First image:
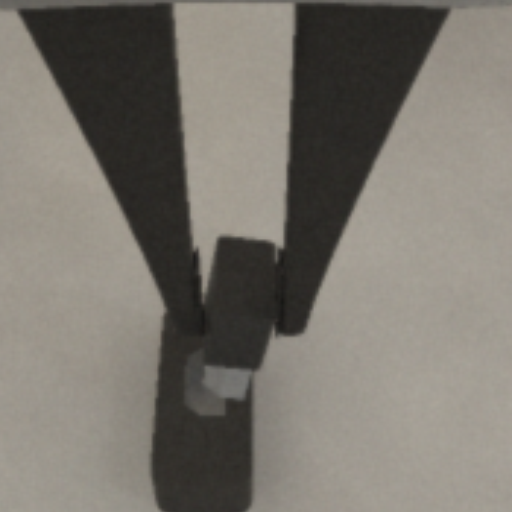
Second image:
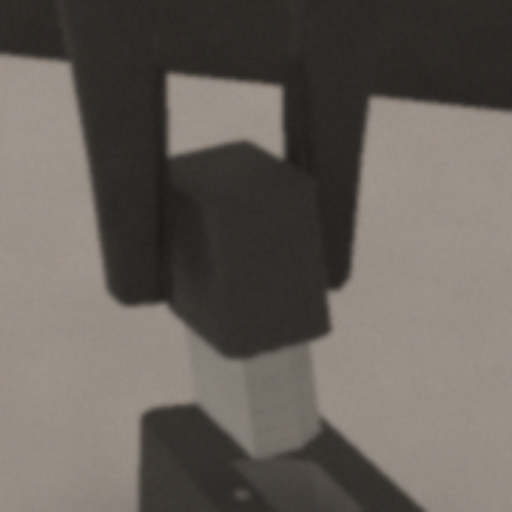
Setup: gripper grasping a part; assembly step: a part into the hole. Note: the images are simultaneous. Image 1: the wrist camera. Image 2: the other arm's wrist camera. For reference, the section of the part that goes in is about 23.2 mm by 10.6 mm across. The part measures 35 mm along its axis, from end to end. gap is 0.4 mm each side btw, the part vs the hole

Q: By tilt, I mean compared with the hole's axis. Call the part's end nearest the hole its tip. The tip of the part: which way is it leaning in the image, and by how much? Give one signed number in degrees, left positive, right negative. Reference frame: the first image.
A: 9.8°
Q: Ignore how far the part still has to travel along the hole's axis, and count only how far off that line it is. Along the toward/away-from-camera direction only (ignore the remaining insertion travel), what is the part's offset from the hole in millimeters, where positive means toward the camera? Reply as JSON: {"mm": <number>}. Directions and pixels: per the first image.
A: {"mm": 2}
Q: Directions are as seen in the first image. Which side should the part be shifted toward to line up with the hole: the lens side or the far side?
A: the far side
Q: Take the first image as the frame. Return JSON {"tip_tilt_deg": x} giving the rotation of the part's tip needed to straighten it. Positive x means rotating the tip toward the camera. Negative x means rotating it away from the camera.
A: {"tip_tilt_deg": 2.7}
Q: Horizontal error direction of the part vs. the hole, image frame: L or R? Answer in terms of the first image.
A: R
